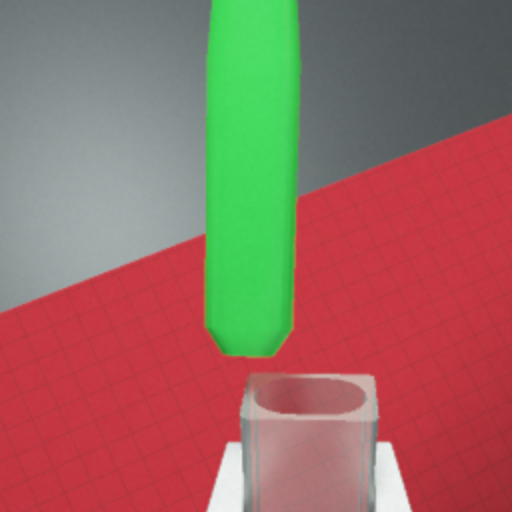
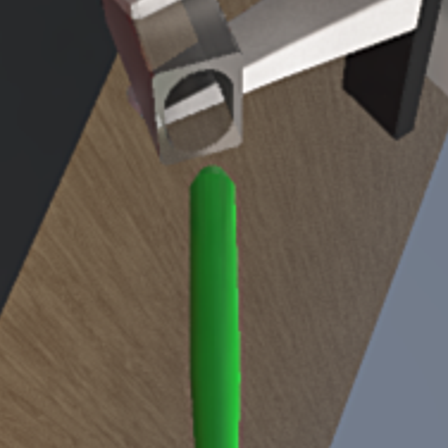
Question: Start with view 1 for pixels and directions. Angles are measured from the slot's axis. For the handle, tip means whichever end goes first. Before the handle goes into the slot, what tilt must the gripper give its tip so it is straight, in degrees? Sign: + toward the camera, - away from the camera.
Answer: -17°
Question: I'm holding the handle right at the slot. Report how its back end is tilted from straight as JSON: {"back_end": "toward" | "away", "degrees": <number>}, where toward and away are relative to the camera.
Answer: {"back_end": "away", "degrees": 17}
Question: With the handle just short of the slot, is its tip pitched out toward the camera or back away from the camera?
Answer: Out toward the camera
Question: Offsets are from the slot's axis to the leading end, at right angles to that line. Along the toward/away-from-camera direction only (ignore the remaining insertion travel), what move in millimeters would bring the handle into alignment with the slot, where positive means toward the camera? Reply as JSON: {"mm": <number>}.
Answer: {"mm": 1}
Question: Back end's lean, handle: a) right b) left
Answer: a
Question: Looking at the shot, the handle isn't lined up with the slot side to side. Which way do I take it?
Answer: Right
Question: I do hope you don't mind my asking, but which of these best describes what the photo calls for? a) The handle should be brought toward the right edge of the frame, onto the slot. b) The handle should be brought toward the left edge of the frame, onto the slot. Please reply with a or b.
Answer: a
